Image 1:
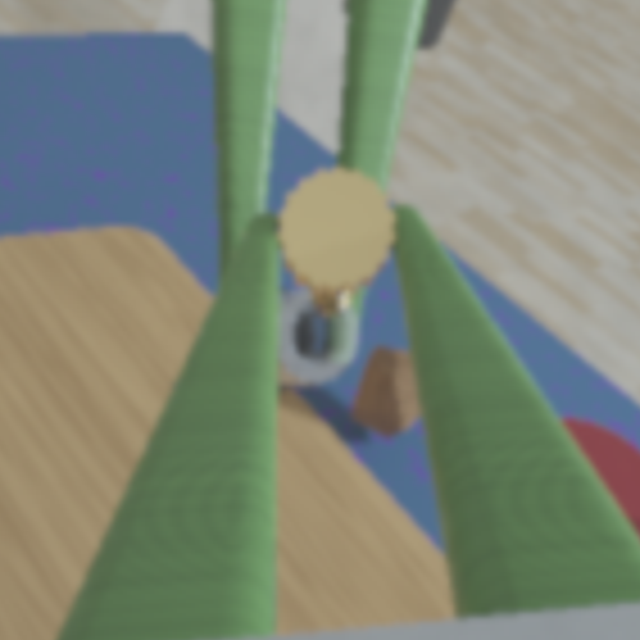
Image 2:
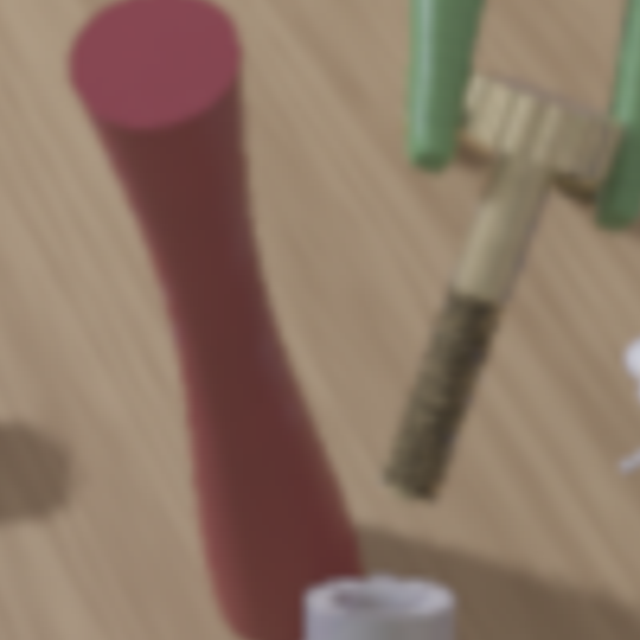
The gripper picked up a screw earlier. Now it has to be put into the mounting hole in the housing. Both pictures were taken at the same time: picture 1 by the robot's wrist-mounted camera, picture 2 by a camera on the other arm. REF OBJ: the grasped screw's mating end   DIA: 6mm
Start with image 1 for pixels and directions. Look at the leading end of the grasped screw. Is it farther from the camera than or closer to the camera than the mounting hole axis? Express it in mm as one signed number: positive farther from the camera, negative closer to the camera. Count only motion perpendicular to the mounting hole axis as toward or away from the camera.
-1

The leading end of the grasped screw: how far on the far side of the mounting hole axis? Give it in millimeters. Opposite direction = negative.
-1

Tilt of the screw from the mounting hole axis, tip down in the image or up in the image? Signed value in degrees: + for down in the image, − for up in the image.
11

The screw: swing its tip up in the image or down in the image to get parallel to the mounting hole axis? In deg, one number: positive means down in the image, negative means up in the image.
-11

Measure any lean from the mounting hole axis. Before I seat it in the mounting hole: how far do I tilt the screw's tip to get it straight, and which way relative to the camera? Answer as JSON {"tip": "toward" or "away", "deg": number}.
{"tip": "toward", "deg": 17}

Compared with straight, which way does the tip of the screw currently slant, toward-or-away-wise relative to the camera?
Away from the camera
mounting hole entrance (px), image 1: (317, 333)
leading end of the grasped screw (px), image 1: (330, 294)
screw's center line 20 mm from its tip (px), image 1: (333, 260)
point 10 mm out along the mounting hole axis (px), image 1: (340, 330)
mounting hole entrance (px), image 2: (379, 598)
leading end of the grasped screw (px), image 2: (407, 491)
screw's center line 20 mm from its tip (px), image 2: (483, 279)
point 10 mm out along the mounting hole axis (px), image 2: (381, 485)
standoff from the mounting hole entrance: 10 mm
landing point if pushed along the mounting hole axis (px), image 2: (405, 611)
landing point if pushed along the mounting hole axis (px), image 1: (308, 299)
